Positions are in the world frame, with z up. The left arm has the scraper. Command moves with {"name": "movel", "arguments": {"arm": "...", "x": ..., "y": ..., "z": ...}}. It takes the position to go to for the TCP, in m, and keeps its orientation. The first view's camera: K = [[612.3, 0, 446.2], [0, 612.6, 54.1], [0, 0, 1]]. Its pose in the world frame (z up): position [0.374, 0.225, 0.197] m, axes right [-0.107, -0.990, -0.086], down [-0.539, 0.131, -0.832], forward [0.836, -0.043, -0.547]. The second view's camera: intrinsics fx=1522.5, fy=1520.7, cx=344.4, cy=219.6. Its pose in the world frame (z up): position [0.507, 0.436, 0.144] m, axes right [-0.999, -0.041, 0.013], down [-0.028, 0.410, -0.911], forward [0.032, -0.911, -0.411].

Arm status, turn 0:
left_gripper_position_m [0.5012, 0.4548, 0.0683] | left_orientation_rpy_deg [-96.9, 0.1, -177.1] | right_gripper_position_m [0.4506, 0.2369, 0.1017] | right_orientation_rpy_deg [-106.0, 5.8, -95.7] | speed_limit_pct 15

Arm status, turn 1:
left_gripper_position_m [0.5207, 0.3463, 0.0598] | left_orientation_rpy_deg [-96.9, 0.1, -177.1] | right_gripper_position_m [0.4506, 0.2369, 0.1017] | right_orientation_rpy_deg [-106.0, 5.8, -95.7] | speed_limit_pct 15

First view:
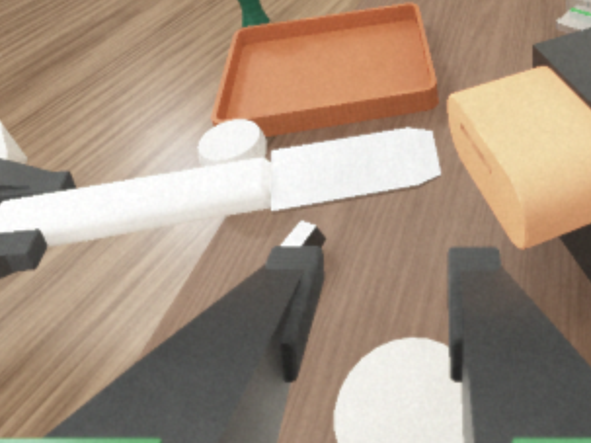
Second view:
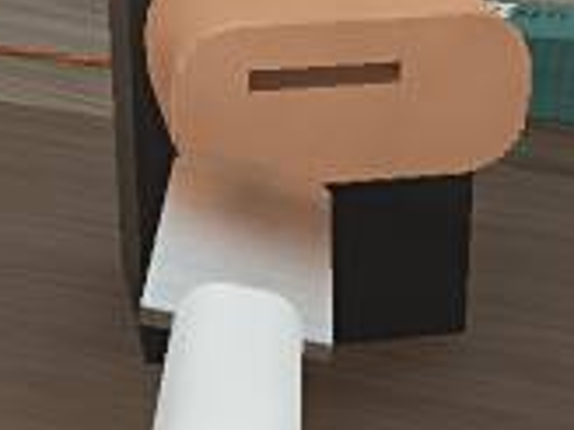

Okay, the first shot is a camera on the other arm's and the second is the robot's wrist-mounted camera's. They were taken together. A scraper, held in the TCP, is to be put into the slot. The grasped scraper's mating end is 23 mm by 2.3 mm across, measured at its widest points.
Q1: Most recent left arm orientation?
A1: [-96.9, 0.1, -177.1]
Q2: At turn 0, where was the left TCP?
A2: [0.5012, 0.4548, 0.0683]
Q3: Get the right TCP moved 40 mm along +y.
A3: {"name": "movel", "arguments": {"arm": "right", "x": 0.4506, "y": 0.2769, "z": 0.1017}}
